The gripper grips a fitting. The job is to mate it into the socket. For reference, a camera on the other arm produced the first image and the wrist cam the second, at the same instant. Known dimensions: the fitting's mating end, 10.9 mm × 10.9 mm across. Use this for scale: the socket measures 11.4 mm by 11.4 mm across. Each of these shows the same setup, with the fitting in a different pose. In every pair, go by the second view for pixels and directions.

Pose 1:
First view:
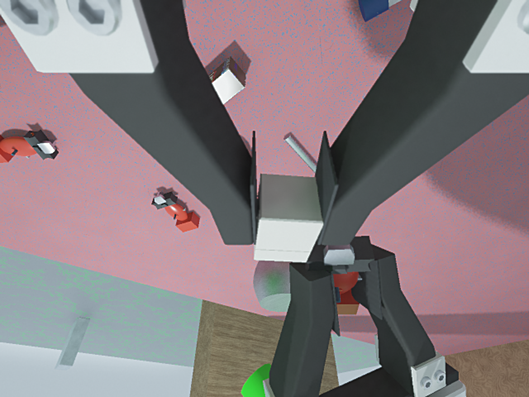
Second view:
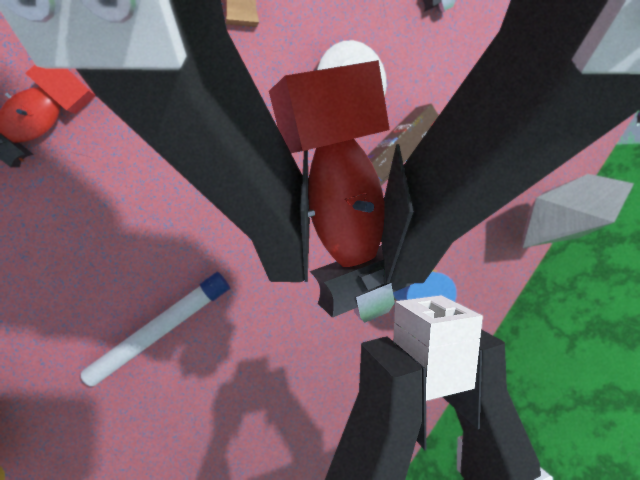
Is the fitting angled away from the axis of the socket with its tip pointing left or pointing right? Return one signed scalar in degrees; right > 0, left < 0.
11

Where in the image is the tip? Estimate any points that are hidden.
(369, 312)

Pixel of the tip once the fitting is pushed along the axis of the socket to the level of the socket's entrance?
(369, 315)

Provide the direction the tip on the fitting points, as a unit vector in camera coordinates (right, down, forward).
[0.22, 0.93, 0.29]

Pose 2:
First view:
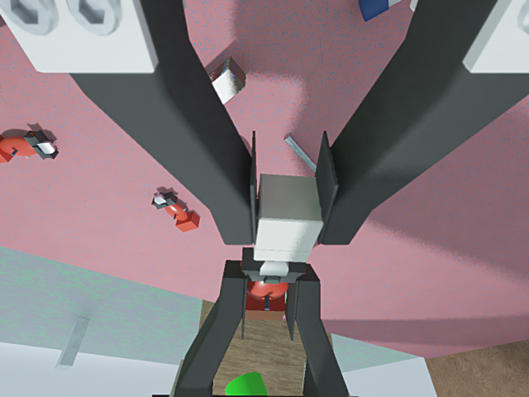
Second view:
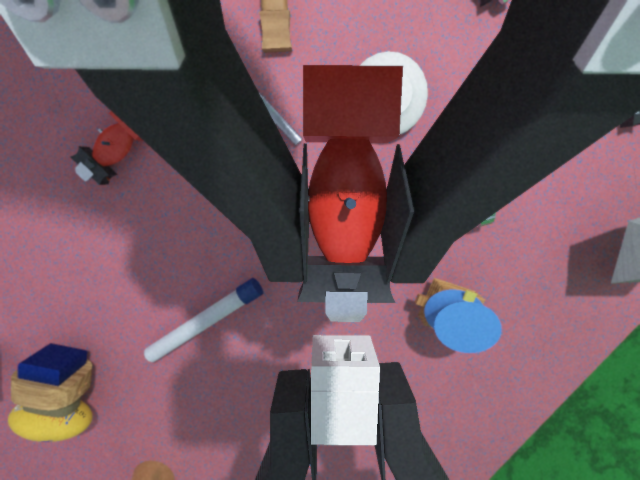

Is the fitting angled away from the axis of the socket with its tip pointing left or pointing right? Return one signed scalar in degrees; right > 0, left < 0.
0

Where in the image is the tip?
(344, 316)

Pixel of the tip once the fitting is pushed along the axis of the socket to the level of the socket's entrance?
(343, 349)

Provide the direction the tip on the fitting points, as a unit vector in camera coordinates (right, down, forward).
[-0.01, 0.98, 0.19]

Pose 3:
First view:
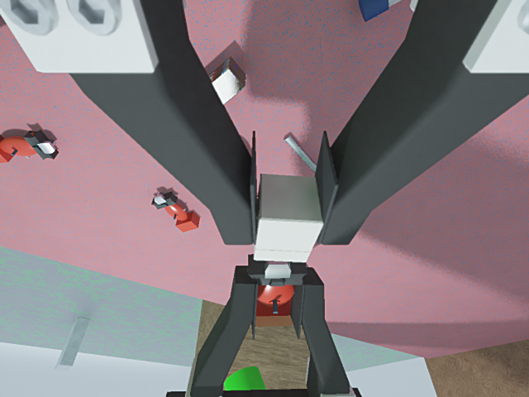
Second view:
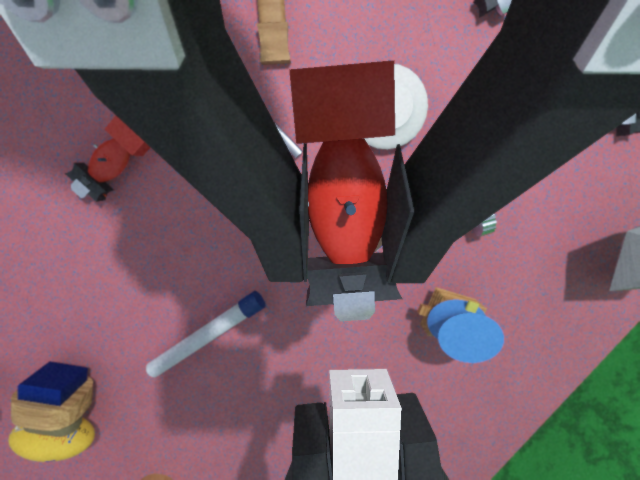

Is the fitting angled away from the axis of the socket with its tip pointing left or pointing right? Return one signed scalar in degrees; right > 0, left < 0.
4

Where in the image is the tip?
(353, 313)

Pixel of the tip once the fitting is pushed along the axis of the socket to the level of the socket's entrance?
(352, 379)

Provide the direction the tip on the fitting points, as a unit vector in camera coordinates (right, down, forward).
[0.08, 0.96, 0.28]

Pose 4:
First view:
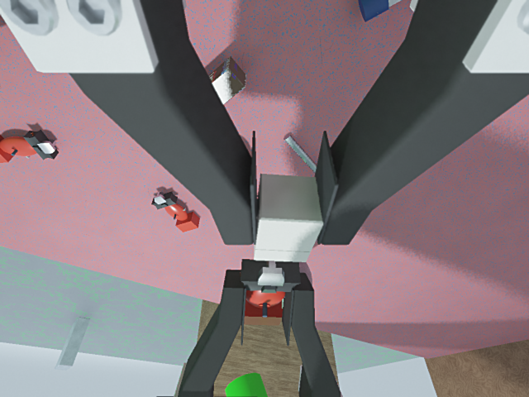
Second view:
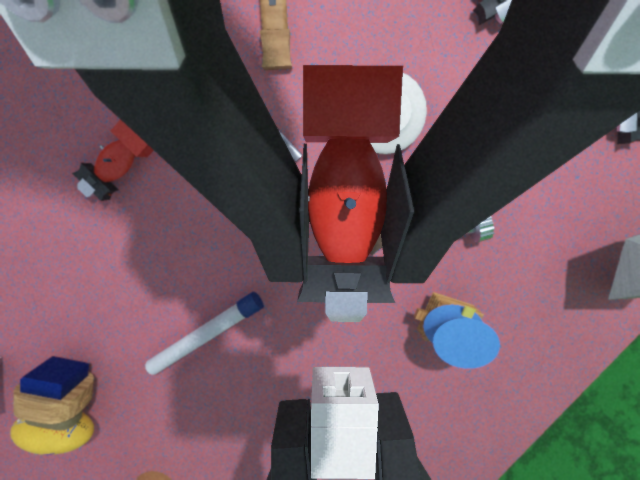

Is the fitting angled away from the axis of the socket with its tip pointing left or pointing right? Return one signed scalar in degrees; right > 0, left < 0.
0

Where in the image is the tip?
(344, 316)

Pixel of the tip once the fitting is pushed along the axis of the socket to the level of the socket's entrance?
(342, 383)

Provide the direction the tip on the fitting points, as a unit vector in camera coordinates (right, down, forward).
[-0.01, 0.98, 0.19]

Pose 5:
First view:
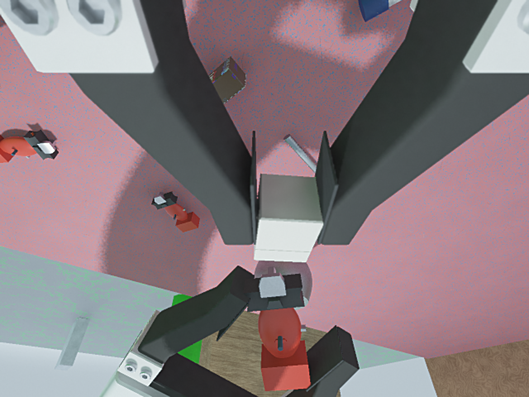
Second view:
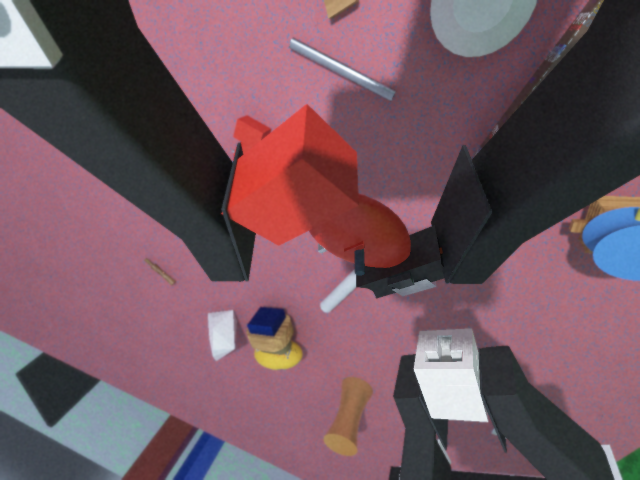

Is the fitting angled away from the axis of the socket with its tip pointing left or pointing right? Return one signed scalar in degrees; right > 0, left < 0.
20

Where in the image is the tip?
(421, 278)

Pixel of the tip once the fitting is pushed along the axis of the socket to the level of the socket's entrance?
(443, 347)

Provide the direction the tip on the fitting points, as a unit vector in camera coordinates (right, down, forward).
[0.67, 0.42, 0.61]
